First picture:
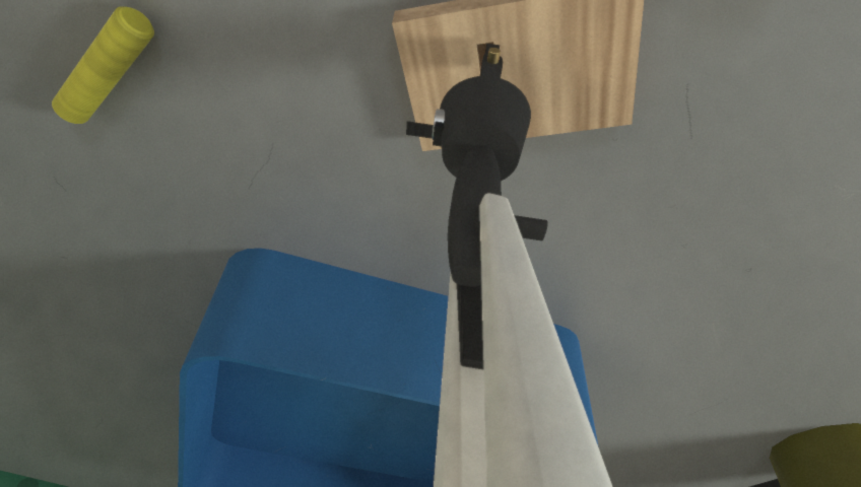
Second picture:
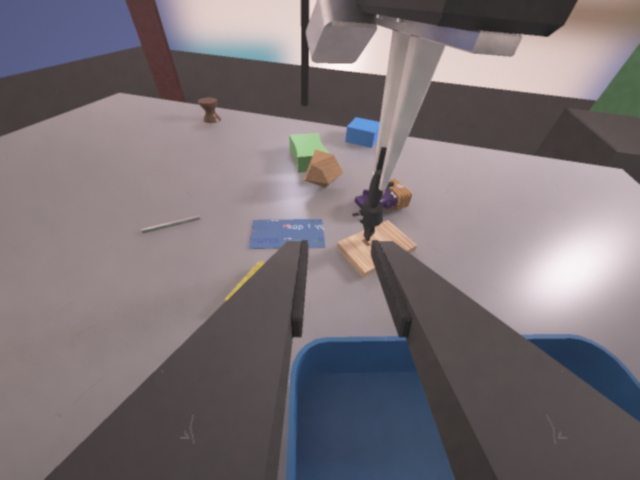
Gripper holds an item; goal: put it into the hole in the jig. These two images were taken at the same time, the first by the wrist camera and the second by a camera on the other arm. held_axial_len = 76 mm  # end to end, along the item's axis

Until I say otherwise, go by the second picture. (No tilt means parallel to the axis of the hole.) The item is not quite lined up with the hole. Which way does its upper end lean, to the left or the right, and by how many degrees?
To the left, 1.7°
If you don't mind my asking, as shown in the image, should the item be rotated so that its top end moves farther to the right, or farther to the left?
Its top end should move 1.7° farther to the right.
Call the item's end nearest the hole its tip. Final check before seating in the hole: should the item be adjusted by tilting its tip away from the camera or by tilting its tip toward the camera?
It should be adjusted by tilting its tip 5.7° toward the camera.
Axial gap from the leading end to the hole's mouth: 0.0033 m
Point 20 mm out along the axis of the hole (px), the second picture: [370, 227]
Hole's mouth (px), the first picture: [486, 59]
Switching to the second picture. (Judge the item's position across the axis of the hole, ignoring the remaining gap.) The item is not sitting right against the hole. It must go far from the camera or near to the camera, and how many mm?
Near to the camera, by 2.3 mm.
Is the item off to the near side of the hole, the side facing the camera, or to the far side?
far
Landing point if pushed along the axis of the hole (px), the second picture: [365, 240]
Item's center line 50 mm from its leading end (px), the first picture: [477, 179]
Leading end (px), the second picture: [366, 238]
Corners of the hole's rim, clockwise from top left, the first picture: [476, 45], [493, 42], [496, 73], [480, 75]
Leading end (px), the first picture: [490, 57]
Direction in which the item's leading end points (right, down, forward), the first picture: [0.13, -0.75, 0.65]
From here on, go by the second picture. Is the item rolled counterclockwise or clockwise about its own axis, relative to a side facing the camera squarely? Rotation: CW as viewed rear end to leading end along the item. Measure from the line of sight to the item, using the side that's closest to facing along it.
Counterclockwise
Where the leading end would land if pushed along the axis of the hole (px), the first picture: [490, 51]
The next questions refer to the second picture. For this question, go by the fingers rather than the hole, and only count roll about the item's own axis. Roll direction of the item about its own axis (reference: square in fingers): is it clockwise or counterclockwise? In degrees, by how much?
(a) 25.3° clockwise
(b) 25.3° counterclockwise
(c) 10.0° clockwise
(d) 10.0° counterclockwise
d
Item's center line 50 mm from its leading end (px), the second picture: [374, 198]
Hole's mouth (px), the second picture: [366, 242]
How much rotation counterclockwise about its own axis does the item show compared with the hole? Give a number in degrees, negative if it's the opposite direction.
-15.6
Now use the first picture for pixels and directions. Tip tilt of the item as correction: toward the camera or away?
As correction, the tip should be tilted 2.7° away from the camera.
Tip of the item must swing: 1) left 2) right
1
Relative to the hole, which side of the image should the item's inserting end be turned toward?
Left
